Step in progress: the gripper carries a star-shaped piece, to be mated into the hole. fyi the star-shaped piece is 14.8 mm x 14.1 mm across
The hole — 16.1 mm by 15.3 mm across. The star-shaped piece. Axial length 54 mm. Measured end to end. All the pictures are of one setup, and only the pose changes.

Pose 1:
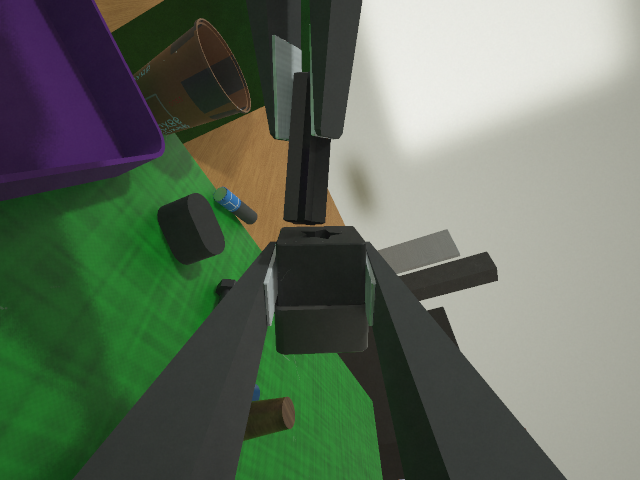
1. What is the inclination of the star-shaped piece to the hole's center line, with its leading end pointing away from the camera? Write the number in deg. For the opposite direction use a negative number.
-17
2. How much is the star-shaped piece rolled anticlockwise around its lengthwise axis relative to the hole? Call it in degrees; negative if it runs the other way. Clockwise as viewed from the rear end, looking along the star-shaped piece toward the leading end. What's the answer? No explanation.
-17
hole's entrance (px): [319, 234]
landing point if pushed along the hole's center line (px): [304, 234]
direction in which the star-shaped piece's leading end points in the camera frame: [-0.07, 1.00, -0.05]

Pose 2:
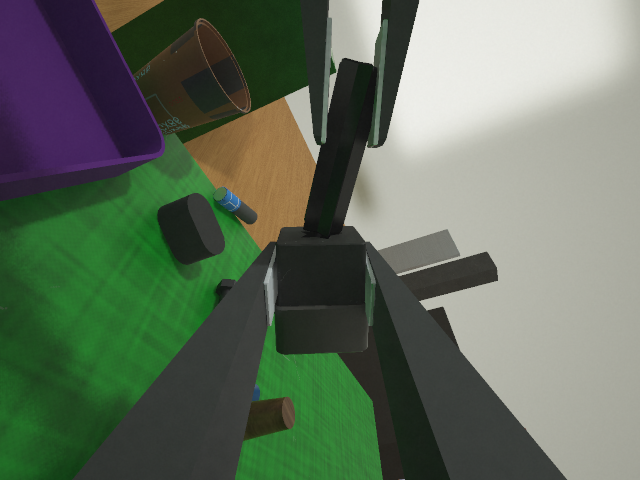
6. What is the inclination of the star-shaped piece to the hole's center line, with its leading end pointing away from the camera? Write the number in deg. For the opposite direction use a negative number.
10
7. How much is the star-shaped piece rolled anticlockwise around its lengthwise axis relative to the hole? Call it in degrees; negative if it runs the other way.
-1
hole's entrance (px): [319, 234]
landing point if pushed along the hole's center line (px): [320, 234]
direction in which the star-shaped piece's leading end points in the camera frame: [-0.23, 0.89, 0.39]

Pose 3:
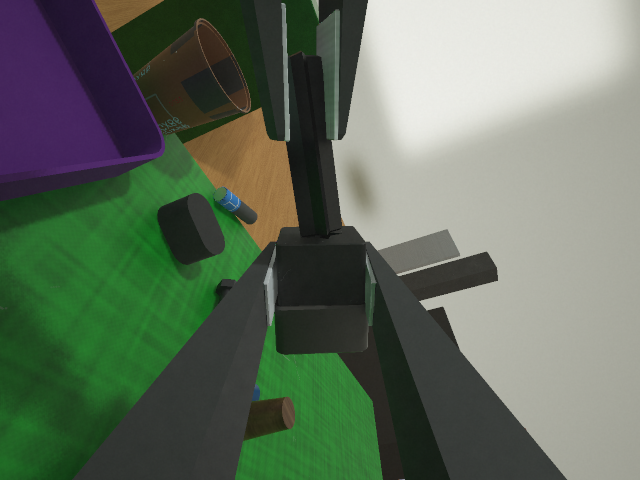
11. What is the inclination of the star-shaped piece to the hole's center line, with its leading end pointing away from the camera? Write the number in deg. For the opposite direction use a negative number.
0
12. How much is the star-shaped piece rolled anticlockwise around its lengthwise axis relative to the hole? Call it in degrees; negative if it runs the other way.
-3
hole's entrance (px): [319, 234]
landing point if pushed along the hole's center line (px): [319, 238]
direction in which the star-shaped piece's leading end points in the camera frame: [0.14, 0.96, 0.24]

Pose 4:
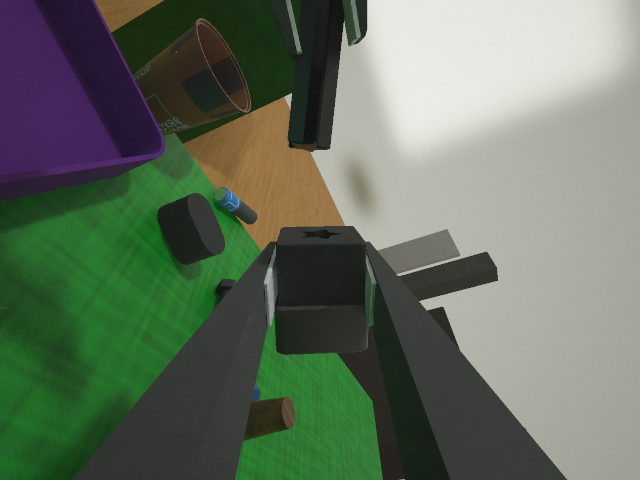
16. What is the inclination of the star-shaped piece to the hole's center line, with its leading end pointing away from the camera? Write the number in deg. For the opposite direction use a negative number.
-11
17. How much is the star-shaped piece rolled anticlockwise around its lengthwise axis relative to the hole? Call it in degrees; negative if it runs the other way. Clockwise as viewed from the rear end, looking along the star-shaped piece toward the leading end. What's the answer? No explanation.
0
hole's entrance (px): [319, 234]
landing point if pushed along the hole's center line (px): [308, 235]
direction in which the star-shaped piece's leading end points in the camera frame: [-0.11, 0.99, 0.05]

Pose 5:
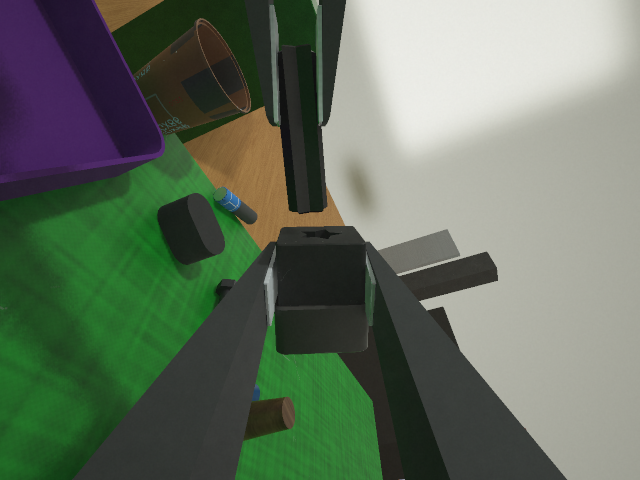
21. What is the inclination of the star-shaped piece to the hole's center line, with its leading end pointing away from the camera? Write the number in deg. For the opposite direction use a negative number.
0
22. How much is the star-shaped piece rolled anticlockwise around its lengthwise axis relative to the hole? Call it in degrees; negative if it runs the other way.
23
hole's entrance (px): [319, 234]
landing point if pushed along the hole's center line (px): [309, 230]
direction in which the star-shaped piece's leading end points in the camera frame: [0.08, 0.96, 0.25]

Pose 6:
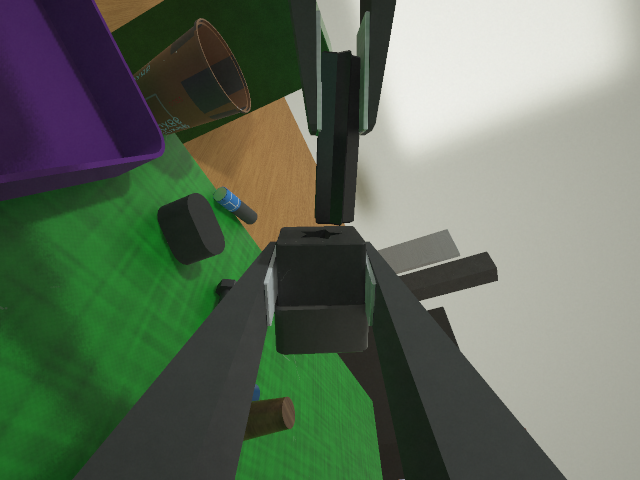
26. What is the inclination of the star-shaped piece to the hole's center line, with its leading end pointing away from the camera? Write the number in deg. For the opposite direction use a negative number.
0
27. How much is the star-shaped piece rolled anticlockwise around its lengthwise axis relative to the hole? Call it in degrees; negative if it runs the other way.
0
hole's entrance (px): [319, 234]
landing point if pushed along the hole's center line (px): [332, 233]
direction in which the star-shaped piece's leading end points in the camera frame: [-0.04, 0.97, 0.24]

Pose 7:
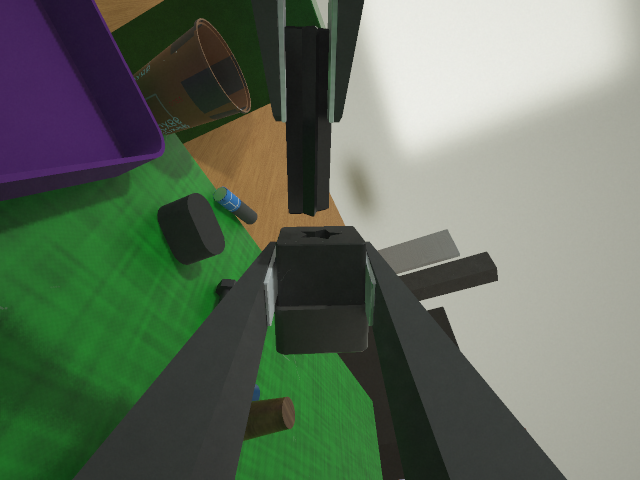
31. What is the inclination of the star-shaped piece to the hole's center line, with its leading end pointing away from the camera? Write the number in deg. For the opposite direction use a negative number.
13
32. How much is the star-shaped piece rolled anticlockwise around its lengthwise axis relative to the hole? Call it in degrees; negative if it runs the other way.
0
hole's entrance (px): [319, 234]
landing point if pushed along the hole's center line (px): [307, 234]
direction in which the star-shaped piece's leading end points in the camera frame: [-0.02, 0.89, 0.46]

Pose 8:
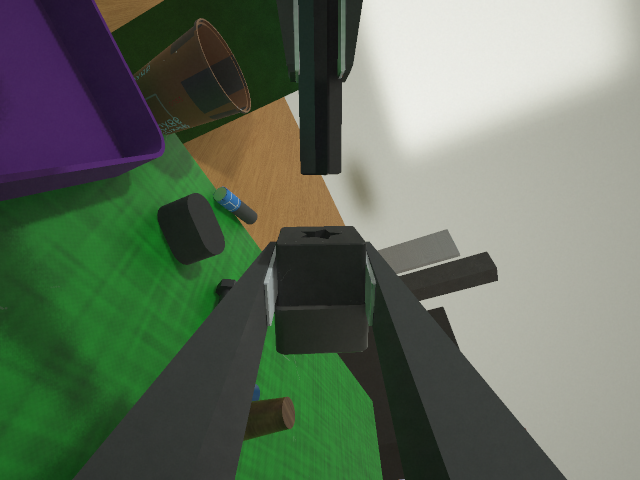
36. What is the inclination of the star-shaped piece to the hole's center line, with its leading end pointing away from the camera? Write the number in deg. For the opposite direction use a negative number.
0
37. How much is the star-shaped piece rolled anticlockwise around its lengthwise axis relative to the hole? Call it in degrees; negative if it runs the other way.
0
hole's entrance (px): [319, 234]
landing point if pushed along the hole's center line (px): [319, 234]
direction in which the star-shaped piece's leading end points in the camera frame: [0.01, 0.97, 0.24]
